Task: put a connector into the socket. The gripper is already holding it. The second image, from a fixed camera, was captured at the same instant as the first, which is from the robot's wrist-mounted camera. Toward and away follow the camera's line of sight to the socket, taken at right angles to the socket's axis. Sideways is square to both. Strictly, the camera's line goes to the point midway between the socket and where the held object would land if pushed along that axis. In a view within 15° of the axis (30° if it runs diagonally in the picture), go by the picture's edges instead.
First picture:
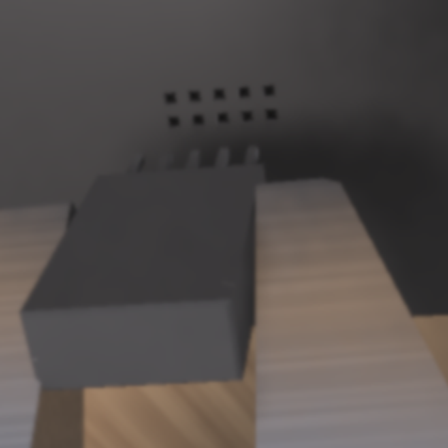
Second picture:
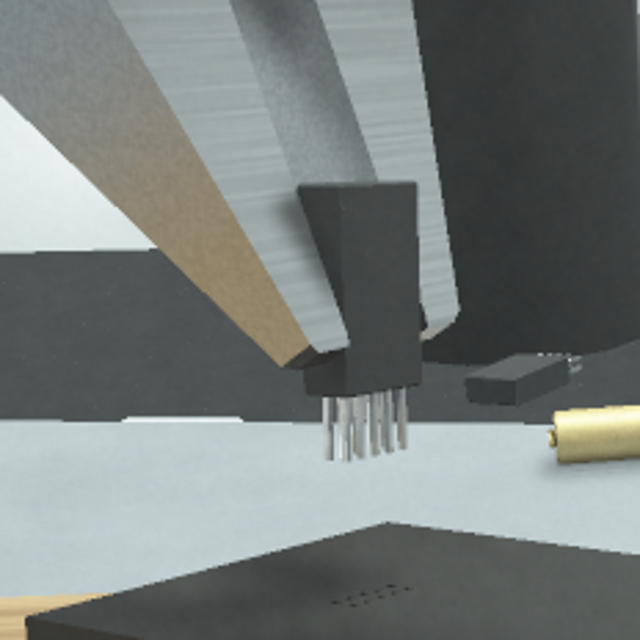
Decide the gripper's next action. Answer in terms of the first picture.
It's lined up and straight, so guide it straight in.
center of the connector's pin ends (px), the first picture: (198,167)
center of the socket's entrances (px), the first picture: (220,106)
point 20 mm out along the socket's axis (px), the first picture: (191,183)
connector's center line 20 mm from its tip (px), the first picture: (159,274)
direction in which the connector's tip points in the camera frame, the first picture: [0.05, -0.46, 0.89]
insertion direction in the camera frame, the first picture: [0.06, -0.45, 0.89]
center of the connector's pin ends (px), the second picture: (366,454)
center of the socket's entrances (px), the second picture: (371,595)
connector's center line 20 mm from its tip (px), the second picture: (360,276)
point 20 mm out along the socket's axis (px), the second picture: (366,423)
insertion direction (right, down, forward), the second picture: [0.01, 0.96, 0.28]
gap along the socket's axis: 16 mm
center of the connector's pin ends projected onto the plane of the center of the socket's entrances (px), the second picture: (370,595)
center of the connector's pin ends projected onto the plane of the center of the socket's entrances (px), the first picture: (221,106)
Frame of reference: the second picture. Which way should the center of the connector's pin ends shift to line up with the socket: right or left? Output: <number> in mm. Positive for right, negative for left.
0
